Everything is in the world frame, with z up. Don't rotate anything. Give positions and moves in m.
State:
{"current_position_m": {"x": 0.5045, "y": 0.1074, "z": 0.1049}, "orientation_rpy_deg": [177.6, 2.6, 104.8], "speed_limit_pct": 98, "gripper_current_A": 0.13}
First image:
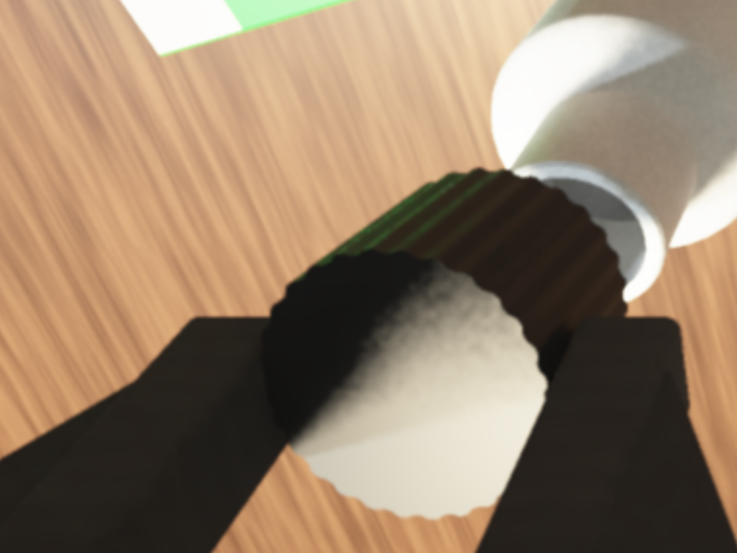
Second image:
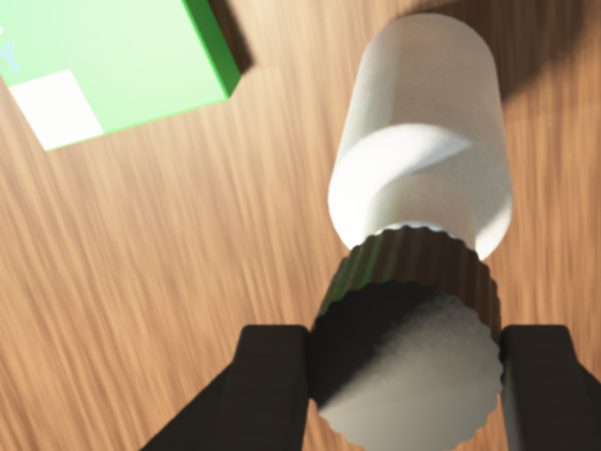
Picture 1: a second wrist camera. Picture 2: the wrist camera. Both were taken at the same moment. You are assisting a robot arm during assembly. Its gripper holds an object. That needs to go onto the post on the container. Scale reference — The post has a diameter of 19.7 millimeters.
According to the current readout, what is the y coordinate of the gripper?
0.1074 m

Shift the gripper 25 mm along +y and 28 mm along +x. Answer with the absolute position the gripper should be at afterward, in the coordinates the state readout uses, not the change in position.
{"x": 0.5325, "y": 0.1324, "z": 0.1049}

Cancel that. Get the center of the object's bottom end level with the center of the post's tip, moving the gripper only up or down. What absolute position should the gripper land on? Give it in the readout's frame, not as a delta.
{"x": 0.5045, "y": 0.1074, "z": 0.0886}
